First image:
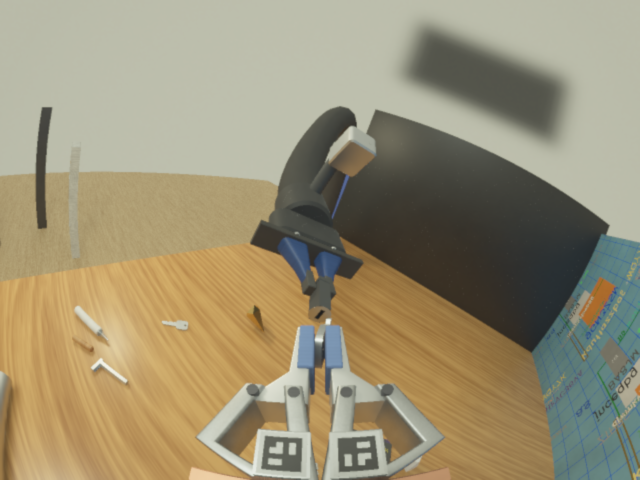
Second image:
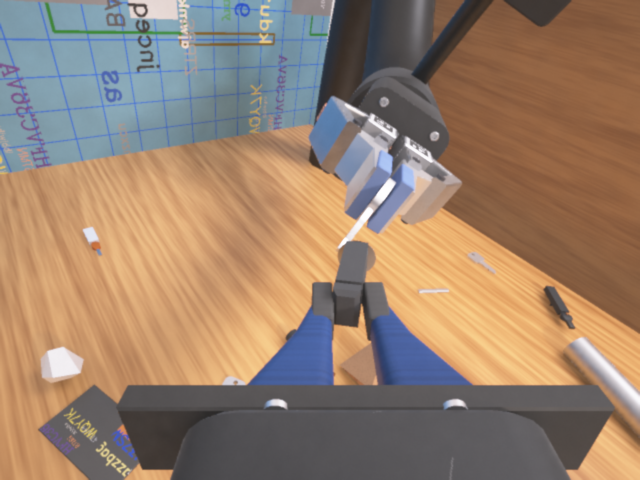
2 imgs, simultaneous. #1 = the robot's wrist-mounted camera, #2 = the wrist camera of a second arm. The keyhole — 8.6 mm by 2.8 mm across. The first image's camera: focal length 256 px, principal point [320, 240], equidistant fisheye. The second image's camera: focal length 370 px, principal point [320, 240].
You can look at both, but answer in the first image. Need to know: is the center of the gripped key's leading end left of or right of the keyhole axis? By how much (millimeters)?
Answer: Right, 6.1 mm

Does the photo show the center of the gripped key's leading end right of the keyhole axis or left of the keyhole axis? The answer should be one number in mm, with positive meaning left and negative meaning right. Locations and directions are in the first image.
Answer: -6.1

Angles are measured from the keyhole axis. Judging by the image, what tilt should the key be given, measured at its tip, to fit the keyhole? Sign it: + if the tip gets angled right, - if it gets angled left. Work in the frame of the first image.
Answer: -9.0°

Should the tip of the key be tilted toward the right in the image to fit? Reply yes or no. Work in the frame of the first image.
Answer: no

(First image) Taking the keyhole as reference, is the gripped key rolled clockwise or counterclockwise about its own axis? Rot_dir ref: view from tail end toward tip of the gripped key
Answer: Counterclockwise

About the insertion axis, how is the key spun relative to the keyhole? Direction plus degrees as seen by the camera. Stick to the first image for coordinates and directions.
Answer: CCW 30.4°

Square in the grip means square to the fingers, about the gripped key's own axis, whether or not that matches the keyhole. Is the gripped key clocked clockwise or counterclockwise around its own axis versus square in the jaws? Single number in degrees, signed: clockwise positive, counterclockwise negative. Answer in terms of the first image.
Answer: 1.9

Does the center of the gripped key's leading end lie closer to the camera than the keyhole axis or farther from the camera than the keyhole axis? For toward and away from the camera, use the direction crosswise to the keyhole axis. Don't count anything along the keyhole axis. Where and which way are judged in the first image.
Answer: Farther

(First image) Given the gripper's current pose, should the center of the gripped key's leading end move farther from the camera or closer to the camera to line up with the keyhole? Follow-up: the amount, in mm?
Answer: Closer, 2.8 mm

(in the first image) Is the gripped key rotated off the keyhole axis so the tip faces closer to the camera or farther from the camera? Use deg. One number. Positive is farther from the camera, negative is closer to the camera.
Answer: 22.9
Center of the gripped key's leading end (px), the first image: [329, 319]
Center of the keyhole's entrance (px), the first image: [319, 314]
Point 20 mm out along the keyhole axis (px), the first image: [319, 340]
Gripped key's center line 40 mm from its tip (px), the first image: [318, 353]
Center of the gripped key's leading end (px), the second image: [339, 251]
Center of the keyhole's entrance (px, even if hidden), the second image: [356, 257]
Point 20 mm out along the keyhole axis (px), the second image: [361, 231]
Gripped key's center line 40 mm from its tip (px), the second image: [382, 192]
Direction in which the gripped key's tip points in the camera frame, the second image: [-0.51, 0.62, -0.60]
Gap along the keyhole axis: 1.8 mm
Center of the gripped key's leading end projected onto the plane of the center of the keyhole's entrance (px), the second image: [338, 253]
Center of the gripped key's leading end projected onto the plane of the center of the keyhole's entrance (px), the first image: [329, 317]

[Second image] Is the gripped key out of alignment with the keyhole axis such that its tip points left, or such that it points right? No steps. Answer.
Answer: Left

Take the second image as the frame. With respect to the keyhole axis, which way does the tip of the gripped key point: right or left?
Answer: Left
